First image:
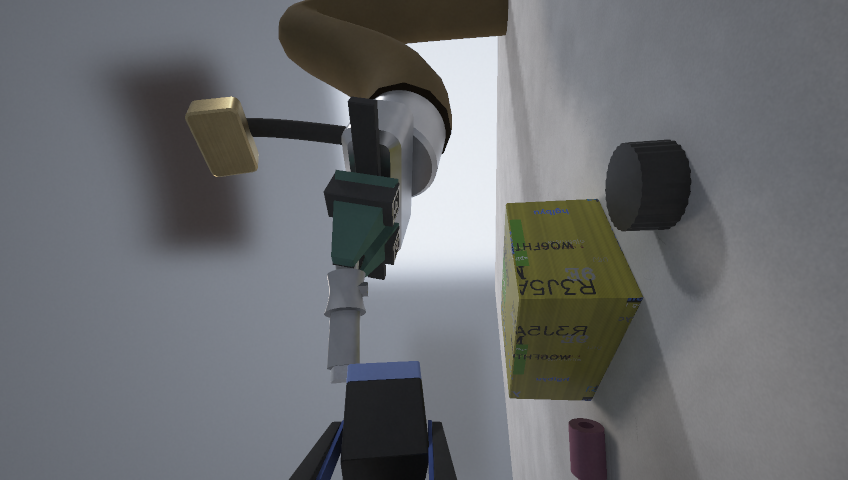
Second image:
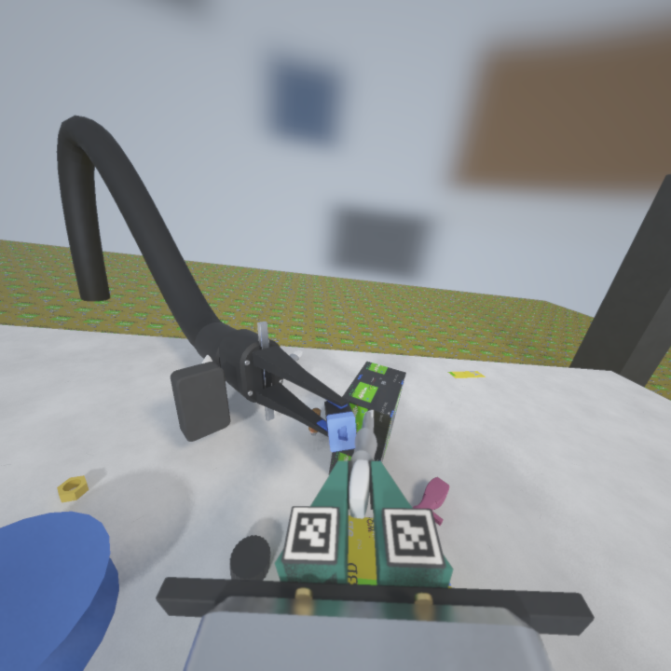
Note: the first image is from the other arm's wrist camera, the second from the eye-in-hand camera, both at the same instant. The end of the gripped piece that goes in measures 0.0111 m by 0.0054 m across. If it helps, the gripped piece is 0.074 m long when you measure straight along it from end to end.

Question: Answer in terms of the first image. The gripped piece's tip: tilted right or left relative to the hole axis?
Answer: Right
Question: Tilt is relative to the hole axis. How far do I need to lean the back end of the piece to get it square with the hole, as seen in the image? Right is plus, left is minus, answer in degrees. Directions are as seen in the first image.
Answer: 2.2°
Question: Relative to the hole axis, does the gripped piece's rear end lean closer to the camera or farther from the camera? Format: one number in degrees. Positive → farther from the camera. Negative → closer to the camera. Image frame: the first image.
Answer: -17.2
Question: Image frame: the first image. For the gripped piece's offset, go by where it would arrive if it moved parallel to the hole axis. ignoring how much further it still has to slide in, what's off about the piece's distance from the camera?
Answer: it's too far
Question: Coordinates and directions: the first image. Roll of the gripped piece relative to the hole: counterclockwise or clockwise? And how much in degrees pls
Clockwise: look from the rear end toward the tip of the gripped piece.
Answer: Clockwise, 3.0 deg
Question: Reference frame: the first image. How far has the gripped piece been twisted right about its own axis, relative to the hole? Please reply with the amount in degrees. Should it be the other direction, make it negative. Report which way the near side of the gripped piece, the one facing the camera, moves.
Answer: -3.0
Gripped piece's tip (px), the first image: (343, 380)
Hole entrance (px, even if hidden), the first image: (383, 378)
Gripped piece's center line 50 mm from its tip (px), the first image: (346, 275)
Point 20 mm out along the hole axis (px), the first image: (383, 333)
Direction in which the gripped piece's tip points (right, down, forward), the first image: [0.11, 0.80, -0.59]
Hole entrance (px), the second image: (342, 434)
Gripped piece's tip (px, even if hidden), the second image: (369, 417)
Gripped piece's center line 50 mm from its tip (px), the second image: (362, 468)
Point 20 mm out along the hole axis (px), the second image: (347, 451)
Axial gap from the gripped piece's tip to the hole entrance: 11 mm
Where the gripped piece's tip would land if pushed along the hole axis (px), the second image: (365, 409)
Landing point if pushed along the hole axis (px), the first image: (341, 407)
